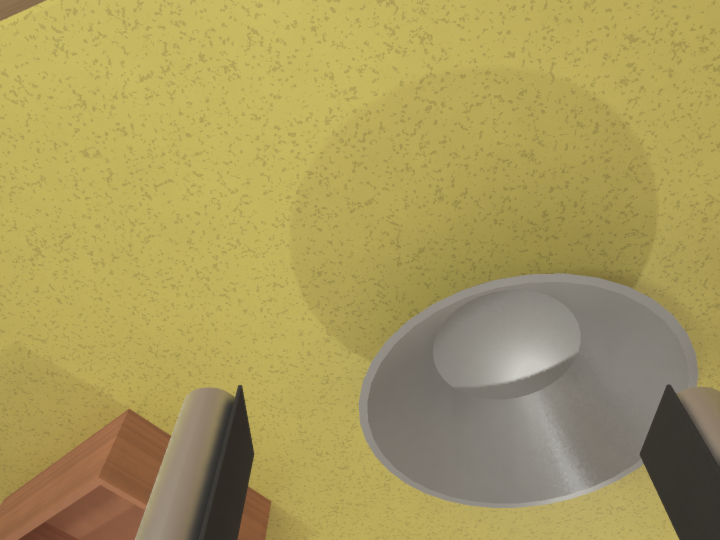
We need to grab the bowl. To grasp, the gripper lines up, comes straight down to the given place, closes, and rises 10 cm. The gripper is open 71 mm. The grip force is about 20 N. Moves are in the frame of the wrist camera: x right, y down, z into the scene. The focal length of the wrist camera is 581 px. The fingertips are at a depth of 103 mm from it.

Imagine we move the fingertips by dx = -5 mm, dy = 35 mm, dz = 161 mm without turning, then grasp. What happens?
It swings in the fingers, since they grip too far from its center of mass.

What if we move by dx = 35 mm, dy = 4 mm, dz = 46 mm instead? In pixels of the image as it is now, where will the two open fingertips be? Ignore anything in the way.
(419, 389) and (698, 389)

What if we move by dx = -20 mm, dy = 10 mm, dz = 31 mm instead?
(187, 428) and (496, 428)
